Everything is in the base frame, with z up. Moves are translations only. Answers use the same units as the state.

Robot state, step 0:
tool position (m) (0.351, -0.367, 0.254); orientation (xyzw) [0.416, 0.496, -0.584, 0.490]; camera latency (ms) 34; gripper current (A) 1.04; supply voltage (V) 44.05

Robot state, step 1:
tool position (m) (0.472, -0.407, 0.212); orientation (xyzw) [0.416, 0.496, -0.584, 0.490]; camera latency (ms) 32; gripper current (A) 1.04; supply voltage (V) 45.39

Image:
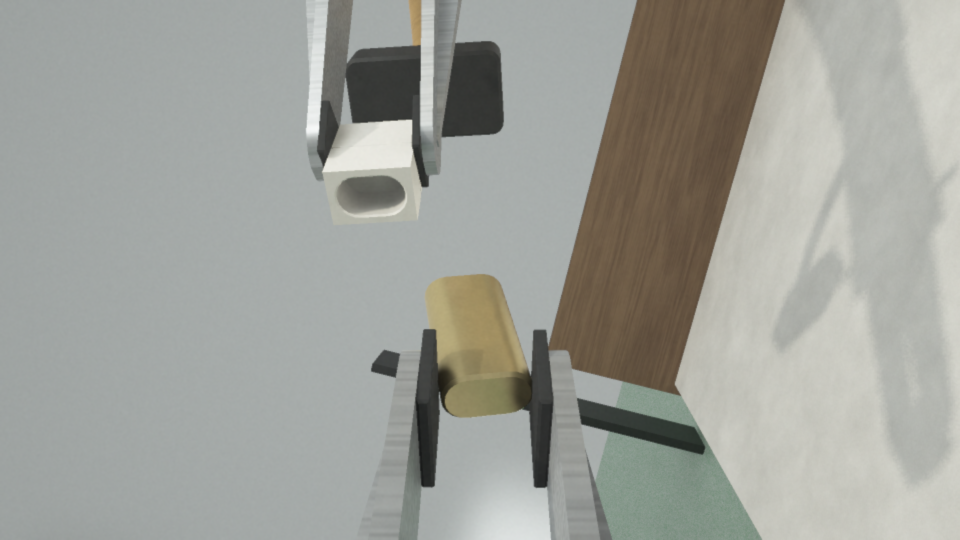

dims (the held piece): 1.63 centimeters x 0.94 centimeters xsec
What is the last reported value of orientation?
[0.416, 0.496, -0.584, 0.490]
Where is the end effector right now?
(0.472, -0.407, 0.212)
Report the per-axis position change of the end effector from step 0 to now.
(0.121, -0.040, -0.042)
